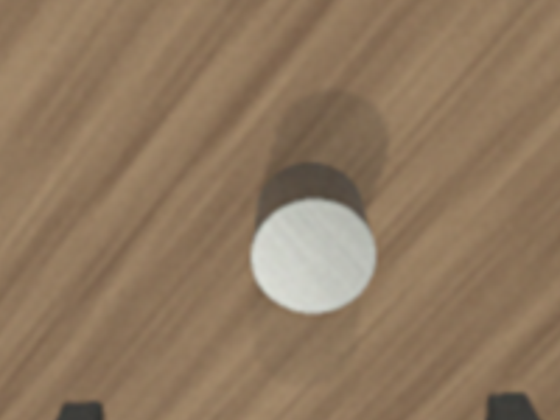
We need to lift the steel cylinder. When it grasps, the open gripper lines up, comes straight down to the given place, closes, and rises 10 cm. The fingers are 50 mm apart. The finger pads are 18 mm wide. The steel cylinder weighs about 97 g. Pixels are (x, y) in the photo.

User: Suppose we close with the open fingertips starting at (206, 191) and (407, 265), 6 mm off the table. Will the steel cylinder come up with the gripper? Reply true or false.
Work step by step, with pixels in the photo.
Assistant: Way in: clear.
The fingers overlap it by 18 mm from their tips.
Width at the pads: 25 mm
Once gripped, the pads press on it head-on.
Weight: about 97 g
Center of mass: (311, 234), 2 mm horizontally from the middle of where it's gripped
The pads can hold that.
Answer: true
